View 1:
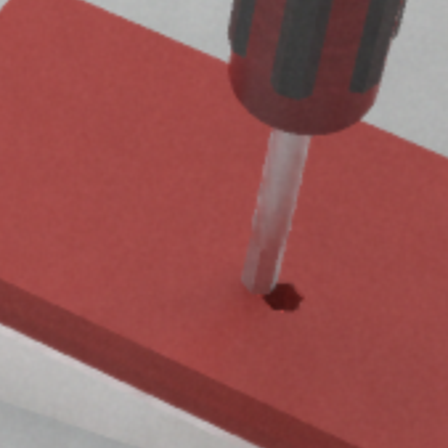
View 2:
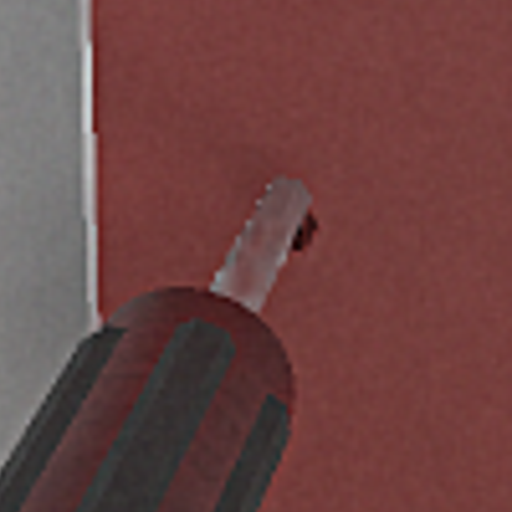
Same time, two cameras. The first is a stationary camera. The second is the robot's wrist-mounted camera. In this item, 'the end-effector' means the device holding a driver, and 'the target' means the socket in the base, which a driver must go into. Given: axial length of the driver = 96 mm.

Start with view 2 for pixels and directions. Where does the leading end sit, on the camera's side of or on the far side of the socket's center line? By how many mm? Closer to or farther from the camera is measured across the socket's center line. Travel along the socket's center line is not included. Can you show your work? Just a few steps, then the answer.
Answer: View 2: leading end at (288, 197), socket at (287, 229)
View 1: leading end at (259, 281), socket at (281, 295)
Let g be the gap along the axis, d the offset away from view 2's camera, and s the offset to the right in view 2
s ≈ 0.2 mm
In view 2 it looks -2.7 mm out along the axis: 0.34 g + 0.94 d = -2.7
In view 1 it looks 0.8 mm out along the axis: 0.71 g - 0.09 d + 0.7 s = 0.8
Solving: g = 0.5 mm, d = -3.1 mm
=> 3.1 mm to the camera's side
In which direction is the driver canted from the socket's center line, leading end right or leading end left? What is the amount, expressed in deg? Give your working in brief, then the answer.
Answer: Leading end at (288, 197)
50 mm back along its center line: (161, 441)
If it were straight, that would be at (307, 436)
The difference has a component of 146.6 px left
At about 14.24 px/mm, that's 146.6 / 14.24 = 10.3 mm
Its rear end leans asin(10.3 / 50) = 12° that way, so its leading end points right
=> 12° right
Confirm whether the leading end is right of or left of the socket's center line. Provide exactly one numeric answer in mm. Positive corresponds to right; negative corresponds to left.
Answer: 0.2
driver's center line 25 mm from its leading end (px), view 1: (285, 159)
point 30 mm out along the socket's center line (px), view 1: (335, 109)
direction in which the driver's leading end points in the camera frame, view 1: [-0.01, 0.60, 0.80]
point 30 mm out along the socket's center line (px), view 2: (298, 363)
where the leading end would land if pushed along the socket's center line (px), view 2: (287, 195)
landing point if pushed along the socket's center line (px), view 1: (258, 284)
